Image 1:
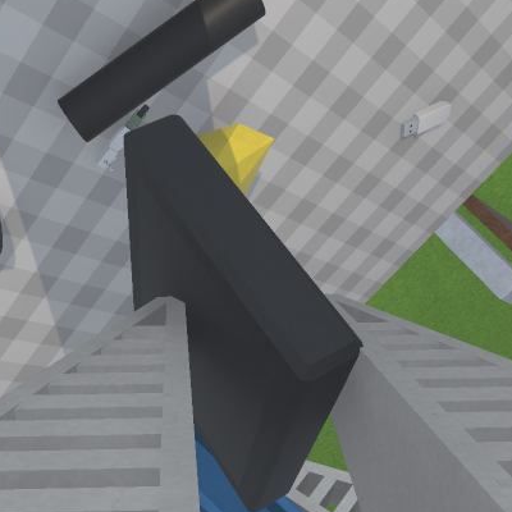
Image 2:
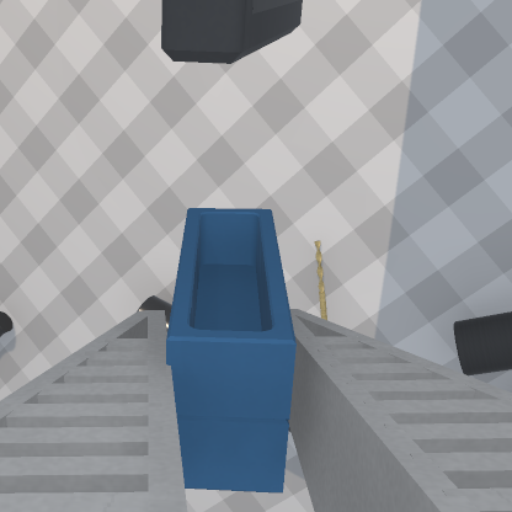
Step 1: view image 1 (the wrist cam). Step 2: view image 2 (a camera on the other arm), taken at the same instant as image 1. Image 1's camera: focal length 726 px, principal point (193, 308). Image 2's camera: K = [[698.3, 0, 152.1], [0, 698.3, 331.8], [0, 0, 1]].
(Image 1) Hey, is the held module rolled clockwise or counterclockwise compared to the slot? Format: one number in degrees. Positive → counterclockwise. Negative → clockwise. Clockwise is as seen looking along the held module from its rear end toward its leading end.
-14
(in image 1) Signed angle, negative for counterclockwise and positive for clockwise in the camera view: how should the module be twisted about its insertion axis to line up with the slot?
-14°
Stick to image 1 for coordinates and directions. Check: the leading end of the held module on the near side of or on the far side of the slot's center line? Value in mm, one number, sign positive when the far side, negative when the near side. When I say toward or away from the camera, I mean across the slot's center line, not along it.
+4
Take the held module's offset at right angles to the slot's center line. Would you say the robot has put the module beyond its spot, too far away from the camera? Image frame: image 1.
Yes
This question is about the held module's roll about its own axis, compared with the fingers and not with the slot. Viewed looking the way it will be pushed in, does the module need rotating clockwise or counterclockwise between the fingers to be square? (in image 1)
clockwise
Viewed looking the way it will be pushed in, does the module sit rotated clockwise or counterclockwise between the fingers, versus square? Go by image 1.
counterclockwise
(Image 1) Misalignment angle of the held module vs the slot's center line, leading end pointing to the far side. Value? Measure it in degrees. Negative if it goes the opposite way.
-1
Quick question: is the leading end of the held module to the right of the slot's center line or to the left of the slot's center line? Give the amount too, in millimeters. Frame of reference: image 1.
5 mm left
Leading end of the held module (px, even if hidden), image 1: (208, 408)
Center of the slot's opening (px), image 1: (219, 476)
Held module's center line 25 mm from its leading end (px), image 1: (216, 351)
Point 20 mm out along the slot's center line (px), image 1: (224, 448)
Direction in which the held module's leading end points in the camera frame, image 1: [-0.04, 0.51, 0.86]
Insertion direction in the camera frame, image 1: [-0.03, 0.50, 0.86]
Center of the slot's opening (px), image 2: (230, 259)
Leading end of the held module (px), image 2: (242, 44)
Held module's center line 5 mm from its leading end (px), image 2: (244, 5)
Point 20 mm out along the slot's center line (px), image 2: (235, 126)
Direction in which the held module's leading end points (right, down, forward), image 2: [0.00, 0.88, 0.47]
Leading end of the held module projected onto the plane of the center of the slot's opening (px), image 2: (234, 245)
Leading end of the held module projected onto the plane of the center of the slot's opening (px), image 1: (202, 456)
